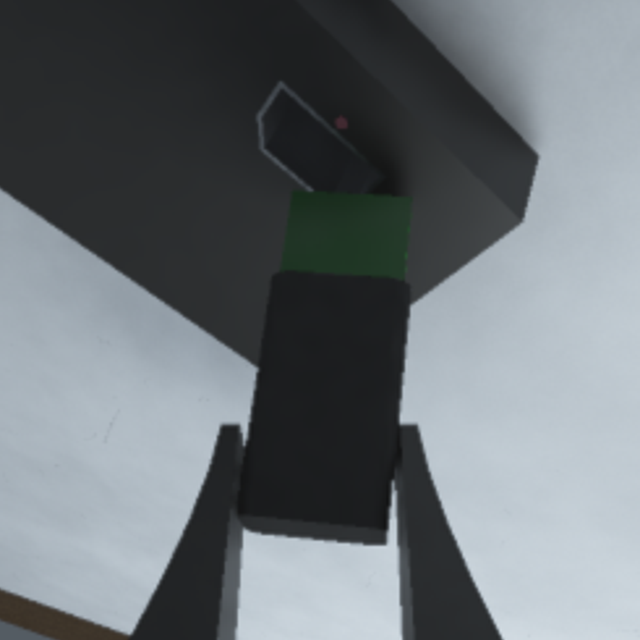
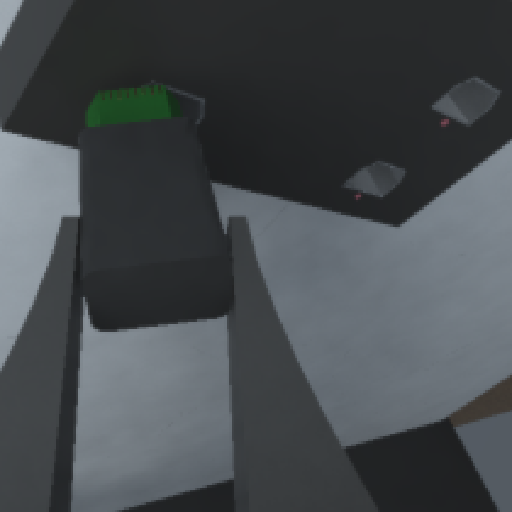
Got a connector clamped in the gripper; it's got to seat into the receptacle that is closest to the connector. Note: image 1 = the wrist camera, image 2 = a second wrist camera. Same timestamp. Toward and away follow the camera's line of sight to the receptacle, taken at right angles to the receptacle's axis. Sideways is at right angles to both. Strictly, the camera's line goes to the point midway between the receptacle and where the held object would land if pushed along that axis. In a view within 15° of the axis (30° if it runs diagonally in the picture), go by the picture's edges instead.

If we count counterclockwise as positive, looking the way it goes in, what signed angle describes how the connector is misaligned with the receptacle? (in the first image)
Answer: 35.6°

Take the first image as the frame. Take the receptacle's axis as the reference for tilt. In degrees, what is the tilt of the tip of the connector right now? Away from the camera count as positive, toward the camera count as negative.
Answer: -10.8°

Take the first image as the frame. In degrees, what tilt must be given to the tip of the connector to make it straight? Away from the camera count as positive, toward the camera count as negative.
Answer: +10.8°

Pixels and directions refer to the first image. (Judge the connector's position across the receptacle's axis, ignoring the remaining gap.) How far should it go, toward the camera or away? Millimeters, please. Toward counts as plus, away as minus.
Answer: +3 mm

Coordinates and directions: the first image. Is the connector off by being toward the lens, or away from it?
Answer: Away from the lens, 3 mm.

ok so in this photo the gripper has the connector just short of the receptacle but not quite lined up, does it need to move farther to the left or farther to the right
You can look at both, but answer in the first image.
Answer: farther to the left

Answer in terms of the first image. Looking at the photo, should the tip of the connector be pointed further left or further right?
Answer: It should be pointed further right.

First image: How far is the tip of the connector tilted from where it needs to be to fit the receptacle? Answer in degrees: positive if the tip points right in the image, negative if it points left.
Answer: -15.1°
